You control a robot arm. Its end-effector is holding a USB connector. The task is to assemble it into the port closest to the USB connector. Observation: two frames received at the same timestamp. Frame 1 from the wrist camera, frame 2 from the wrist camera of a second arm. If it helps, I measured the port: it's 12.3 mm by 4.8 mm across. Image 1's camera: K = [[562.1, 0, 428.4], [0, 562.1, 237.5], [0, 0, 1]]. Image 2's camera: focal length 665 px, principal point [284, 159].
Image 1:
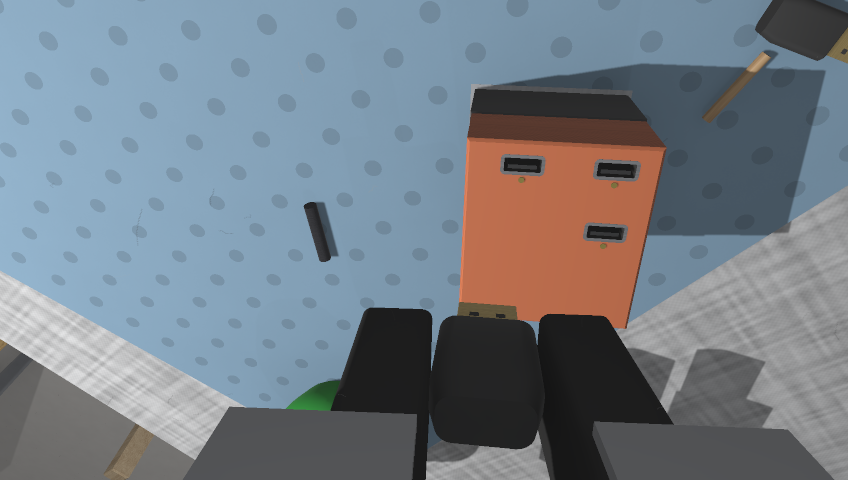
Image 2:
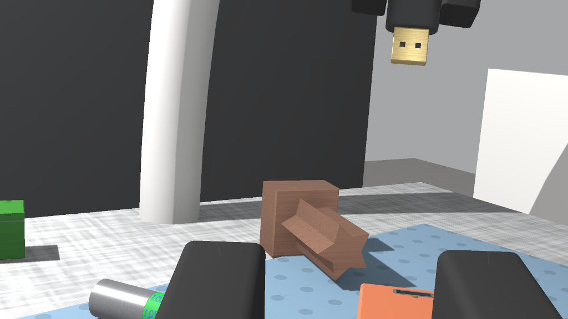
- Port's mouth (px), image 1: [522, 165]
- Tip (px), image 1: [486, 313]
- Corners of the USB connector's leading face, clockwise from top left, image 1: [458, 301], [516, 305], [514, 325], [457, 320]
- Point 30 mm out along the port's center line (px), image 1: [525, 202]
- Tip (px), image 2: [408, 63]
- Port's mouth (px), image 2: [413, 293]
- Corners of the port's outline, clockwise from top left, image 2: [396, 289], [430, 293], [431, 297], [396, 293]
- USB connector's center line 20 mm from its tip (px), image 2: [413, 7]
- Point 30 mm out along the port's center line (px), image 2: [421, 209]
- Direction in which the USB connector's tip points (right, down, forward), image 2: [-0.12, 0.98, -0.14]
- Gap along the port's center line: 81 mm
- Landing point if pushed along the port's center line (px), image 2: [387, 292]
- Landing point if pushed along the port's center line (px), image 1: [493, 174]
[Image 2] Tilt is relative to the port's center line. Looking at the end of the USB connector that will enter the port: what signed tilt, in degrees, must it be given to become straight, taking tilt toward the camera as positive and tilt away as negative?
-11°
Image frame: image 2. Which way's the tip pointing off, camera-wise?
Toward the camera.
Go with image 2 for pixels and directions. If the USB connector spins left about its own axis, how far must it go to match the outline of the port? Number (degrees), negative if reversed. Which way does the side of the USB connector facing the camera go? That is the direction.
0
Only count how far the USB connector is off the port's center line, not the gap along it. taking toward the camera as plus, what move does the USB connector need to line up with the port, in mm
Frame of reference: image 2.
-4 mm
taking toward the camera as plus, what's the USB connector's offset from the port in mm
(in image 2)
+4 mm
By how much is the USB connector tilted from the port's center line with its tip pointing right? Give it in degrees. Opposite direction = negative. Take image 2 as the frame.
0
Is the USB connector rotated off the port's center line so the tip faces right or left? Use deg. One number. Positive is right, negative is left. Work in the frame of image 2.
0
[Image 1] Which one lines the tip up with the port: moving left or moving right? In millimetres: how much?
Right, 10 mm
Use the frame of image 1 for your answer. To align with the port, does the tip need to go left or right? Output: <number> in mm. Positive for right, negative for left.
10
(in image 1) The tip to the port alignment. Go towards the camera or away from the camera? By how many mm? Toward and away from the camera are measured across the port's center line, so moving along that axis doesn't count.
Towards, 3 mm
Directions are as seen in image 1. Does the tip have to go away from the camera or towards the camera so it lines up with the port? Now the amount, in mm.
Towards, 3 mm
